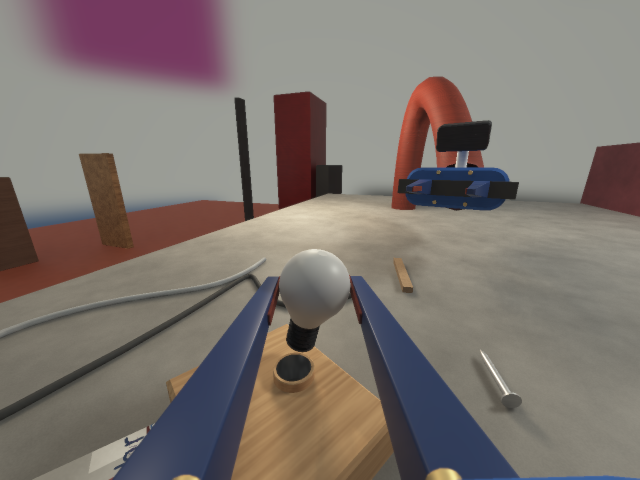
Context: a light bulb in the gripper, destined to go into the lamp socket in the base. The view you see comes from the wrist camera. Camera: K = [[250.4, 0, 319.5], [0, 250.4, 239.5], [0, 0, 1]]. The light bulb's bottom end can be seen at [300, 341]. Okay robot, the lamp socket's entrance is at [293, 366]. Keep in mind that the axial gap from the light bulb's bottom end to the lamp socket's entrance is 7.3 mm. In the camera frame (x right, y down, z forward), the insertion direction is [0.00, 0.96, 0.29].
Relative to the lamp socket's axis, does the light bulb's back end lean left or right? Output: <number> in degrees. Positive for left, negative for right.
-12

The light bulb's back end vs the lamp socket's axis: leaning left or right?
Right

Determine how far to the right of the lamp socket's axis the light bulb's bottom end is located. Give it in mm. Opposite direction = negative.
+4.0

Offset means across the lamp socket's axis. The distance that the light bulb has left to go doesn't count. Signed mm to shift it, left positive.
4.0 mm

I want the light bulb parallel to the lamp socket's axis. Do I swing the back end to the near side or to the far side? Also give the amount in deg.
7° to the far side

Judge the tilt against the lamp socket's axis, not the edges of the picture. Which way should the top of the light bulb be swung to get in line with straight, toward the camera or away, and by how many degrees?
Away from the camera, 7°

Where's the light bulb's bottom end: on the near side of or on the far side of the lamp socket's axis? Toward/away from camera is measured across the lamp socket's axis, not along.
Far side

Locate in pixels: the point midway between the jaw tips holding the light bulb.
[314, 279]

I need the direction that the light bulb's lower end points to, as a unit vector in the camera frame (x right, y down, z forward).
[-0.22, 0.90, 0.37]

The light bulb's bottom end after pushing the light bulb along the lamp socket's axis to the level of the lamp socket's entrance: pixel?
[300, 351]

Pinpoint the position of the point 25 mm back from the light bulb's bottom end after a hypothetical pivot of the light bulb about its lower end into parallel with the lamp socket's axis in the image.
[299, 301]
